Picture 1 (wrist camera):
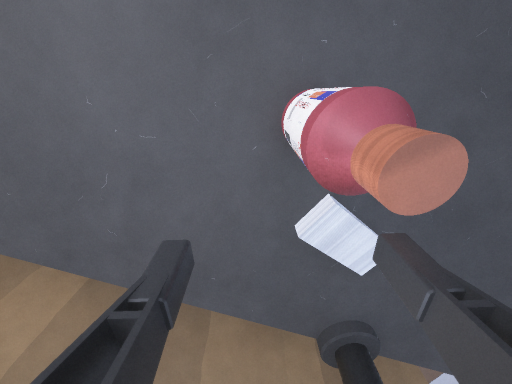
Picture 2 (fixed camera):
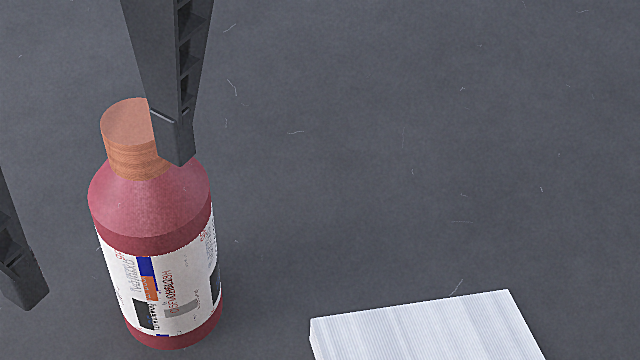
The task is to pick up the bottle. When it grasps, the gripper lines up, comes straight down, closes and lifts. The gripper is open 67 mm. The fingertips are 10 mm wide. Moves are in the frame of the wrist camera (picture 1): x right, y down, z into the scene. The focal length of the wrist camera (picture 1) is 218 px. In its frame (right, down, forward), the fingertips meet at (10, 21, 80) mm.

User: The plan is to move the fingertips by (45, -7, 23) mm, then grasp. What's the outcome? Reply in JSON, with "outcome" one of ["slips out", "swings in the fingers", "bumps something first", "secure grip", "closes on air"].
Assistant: {"outcome": "closes on air"}

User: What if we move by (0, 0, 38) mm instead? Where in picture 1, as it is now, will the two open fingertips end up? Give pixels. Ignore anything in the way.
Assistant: (213, 233) and (336, 229)

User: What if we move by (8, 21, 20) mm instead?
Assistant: (222, 286) and (367, 282)

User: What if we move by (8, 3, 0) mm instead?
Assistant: (215, 259) and (397, 254)

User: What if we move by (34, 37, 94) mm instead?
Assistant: (269, 266) and (352, 263)
